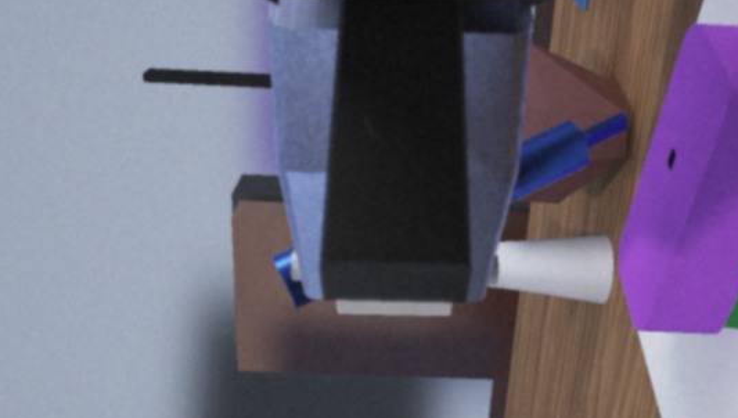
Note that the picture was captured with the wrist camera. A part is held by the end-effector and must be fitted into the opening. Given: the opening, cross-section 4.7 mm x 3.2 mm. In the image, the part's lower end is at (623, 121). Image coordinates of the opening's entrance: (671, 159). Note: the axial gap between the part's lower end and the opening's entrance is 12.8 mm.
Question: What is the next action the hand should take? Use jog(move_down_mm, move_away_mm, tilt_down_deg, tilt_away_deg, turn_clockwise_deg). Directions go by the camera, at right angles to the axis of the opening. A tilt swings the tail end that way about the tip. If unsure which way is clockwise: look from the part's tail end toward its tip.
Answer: jog(8.0, 3.4, -26, 14, 3)

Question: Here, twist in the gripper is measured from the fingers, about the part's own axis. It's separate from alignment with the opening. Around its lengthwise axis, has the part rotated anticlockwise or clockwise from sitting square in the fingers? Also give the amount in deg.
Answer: Can't tell exactly from this view: somewhere between 4° anticlockwise and 38° anticlockwise. A closer look or another angle would help.

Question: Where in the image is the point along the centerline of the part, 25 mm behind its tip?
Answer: (527, 166)

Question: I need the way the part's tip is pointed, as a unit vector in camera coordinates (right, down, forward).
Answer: [0.89, -0.43, 0.19]

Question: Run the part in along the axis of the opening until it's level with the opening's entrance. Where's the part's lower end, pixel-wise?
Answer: (680, 123)
